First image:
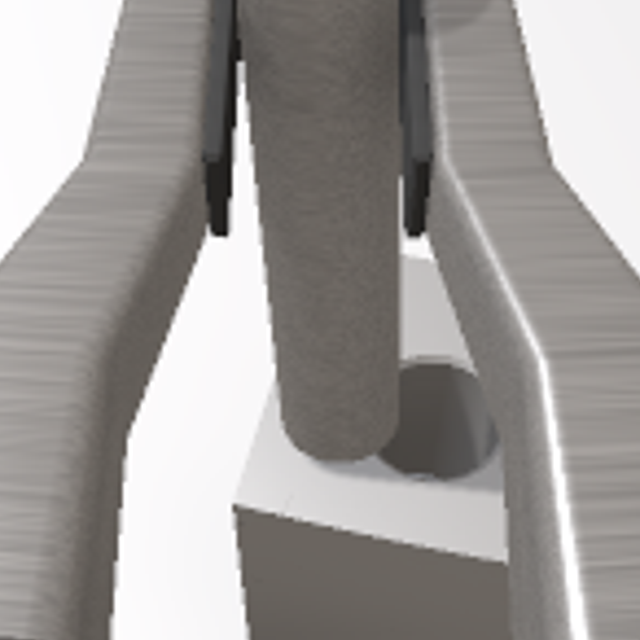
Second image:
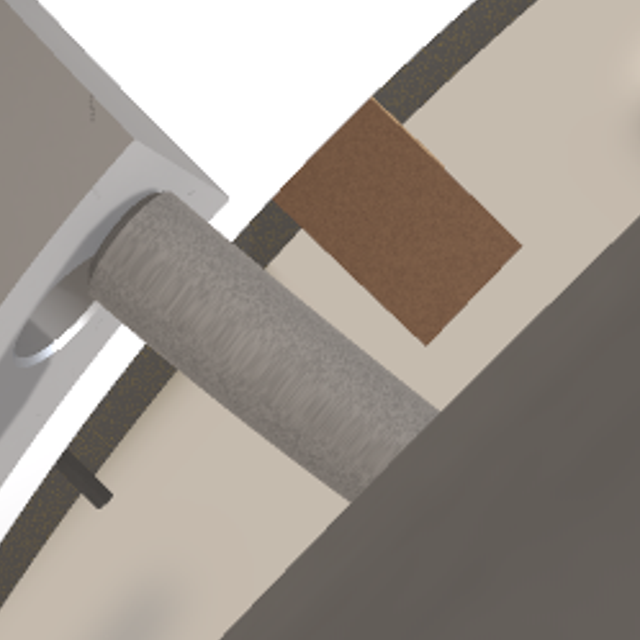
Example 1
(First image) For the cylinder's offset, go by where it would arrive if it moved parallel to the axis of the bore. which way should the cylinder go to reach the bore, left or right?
right

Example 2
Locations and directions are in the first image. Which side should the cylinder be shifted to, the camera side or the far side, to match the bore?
The far side, 1.8 mm.

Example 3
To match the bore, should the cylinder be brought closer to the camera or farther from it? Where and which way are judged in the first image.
Farther

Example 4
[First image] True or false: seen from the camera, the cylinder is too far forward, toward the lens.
True

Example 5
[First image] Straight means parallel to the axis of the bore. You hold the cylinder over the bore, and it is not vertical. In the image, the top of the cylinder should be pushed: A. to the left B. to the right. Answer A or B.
B

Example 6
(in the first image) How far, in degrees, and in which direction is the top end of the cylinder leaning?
3° to the left

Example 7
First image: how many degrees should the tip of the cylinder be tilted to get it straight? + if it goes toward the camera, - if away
-5°
